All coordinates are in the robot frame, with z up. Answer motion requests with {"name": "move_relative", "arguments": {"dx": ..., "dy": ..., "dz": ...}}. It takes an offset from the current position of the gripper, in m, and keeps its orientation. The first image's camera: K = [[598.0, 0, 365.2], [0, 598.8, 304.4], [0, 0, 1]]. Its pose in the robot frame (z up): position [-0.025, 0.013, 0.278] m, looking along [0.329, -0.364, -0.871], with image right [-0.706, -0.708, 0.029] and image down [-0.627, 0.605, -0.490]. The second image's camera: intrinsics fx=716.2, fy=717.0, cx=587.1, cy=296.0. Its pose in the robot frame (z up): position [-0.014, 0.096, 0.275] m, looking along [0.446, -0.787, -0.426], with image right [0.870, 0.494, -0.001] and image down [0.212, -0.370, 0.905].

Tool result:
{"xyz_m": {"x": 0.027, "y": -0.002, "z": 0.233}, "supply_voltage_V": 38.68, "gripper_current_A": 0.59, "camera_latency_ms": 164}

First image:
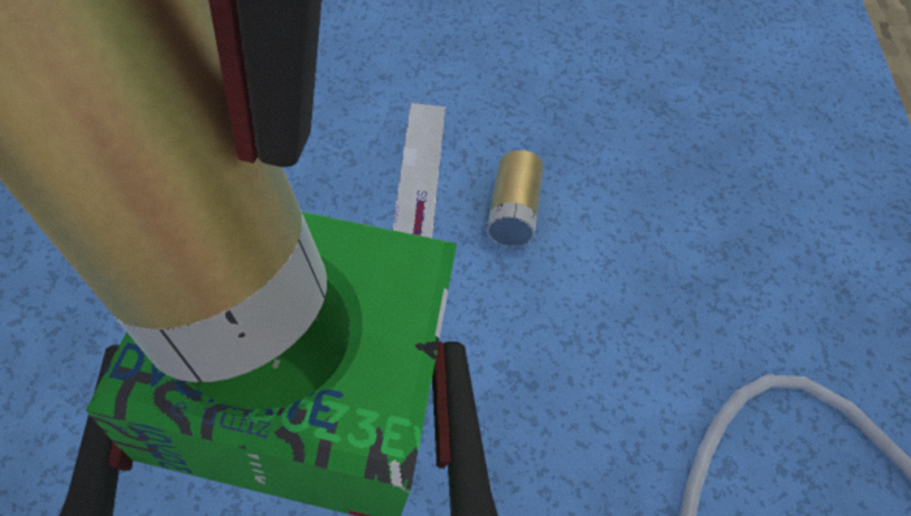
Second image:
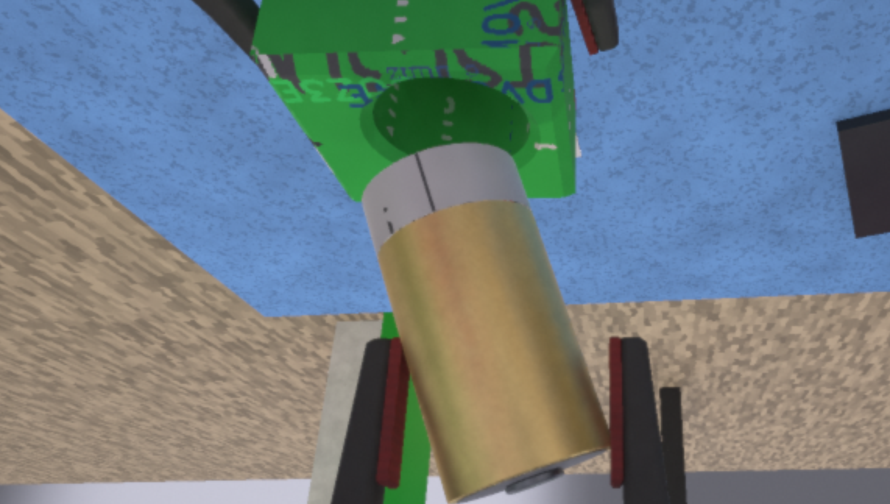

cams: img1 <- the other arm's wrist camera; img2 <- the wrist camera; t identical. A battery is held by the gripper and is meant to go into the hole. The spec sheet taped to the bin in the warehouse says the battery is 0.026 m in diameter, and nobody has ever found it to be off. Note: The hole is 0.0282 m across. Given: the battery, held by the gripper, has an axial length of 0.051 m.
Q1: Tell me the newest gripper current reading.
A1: 0.59 A
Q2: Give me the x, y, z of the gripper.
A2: {"x": 0.027, "y": -0.002, "z": 0.233}
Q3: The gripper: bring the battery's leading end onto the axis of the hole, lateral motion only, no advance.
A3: {"name": "move_relative", "arguments": {"dx": 0.003, "dy": -0.005, "dz": 0.000}}
